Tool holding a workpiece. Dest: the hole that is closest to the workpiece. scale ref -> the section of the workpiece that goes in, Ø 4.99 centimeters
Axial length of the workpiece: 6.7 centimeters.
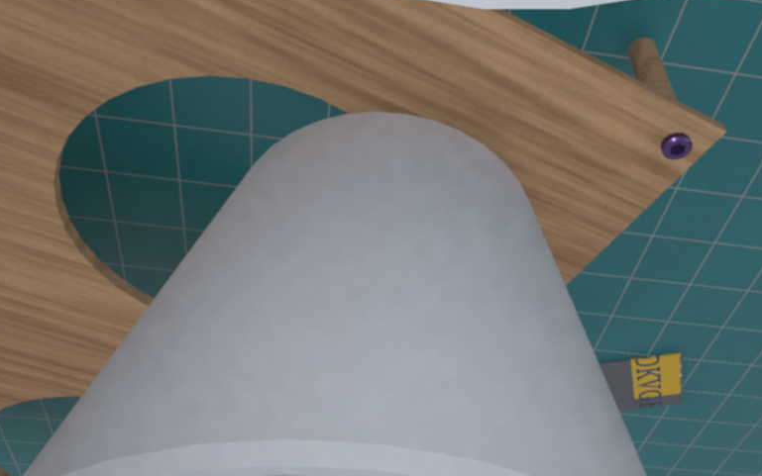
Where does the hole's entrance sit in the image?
(247, 227)
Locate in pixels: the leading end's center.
(384, 243)
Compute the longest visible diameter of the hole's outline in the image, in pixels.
380 px
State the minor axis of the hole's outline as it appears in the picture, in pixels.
252 px
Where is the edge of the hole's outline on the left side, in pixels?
(55, 197)
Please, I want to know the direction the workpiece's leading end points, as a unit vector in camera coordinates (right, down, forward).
[0.00, -0.57, 0.82]
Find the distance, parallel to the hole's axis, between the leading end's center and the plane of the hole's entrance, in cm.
0.43 cm
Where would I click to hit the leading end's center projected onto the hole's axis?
(242, 245)
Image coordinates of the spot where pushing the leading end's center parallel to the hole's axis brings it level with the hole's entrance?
(386, 224)
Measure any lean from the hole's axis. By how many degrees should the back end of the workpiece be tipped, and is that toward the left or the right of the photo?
2.2°, toward the right.
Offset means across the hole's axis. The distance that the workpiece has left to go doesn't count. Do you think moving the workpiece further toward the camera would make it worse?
Yes
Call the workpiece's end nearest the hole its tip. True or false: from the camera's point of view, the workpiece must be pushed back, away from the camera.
True
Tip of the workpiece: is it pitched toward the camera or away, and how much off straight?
Away, 7.3°
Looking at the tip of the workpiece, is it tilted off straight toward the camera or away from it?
Away
